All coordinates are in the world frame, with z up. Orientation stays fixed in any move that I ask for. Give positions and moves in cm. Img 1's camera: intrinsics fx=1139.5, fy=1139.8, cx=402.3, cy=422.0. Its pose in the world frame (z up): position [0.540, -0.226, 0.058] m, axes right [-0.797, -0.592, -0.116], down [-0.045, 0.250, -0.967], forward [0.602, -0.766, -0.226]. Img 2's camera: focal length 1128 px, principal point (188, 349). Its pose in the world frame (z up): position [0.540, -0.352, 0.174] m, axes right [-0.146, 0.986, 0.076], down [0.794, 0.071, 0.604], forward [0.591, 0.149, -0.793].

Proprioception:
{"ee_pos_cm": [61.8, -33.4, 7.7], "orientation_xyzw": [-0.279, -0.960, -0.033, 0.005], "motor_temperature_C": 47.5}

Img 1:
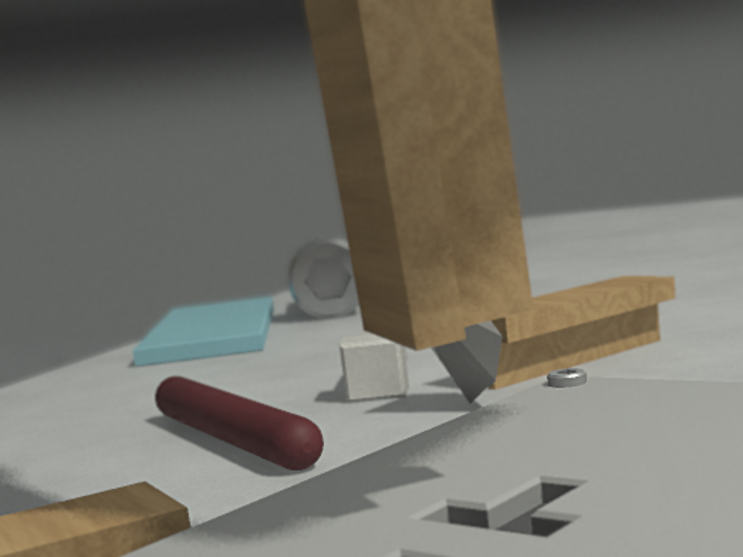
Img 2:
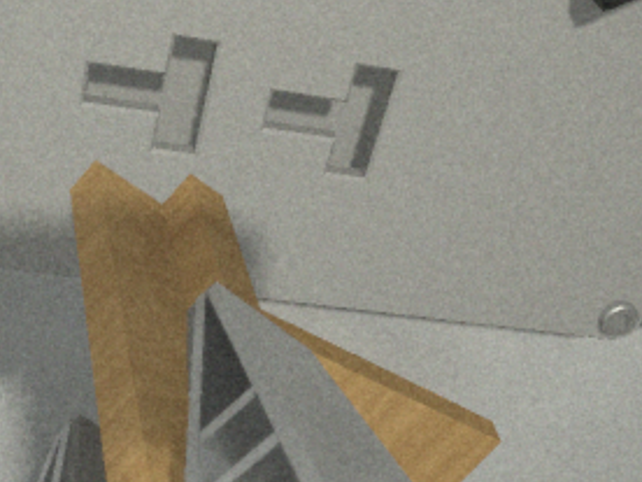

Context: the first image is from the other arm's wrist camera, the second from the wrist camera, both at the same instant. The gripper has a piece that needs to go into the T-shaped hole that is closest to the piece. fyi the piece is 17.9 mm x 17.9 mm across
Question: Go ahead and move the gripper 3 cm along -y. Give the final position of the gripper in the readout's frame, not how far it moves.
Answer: [61.8, -36.4, 7.7]
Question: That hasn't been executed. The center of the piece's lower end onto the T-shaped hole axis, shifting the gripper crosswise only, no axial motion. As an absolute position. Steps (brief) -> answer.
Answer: Now at [61.8, -33.4, 7.7]
Move by [-0.8, 0.2, 0.0]
x: 61.8 - 0.8 = 61.0
y: -33.4 + 0.2 = -33.2
z: 7.7 + 0.0 = 7.7
So: [61.0, -33.2, 7.7]
